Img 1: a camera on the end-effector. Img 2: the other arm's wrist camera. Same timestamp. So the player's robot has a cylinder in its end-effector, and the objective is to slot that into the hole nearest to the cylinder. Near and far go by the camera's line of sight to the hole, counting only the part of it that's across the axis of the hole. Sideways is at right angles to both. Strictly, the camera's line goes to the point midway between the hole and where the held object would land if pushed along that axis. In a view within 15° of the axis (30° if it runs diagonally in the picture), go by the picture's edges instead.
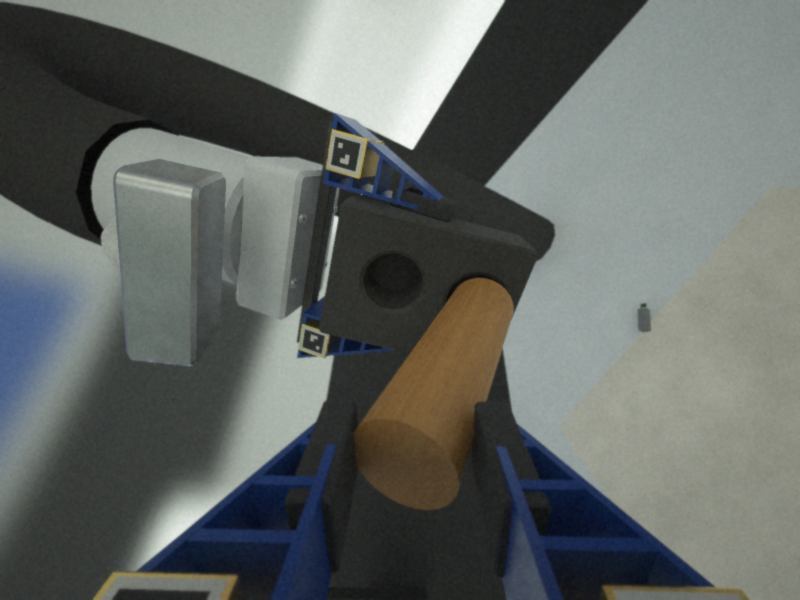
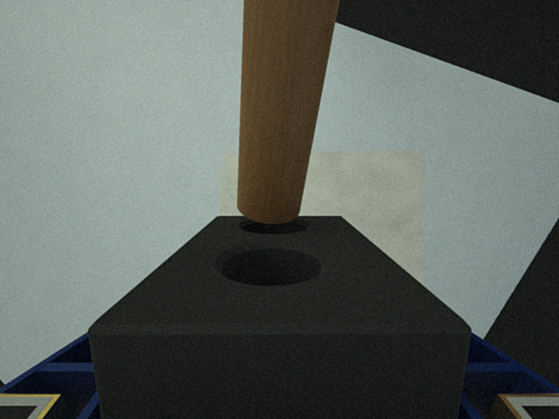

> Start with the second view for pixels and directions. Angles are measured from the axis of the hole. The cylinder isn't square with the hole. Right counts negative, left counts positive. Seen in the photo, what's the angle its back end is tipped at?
-6.1°
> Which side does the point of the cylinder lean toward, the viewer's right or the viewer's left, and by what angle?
The viewer's left, 6.1°
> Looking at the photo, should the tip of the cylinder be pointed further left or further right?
It should be pointed further right.
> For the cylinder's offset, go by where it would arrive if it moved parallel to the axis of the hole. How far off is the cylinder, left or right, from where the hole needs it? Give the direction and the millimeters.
2.3 mm left
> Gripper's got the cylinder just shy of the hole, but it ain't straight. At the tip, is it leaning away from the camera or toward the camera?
Away
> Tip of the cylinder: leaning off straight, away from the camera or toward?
Away
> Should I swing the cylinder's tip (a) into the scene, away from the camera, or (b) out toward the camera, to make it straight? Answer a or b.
b
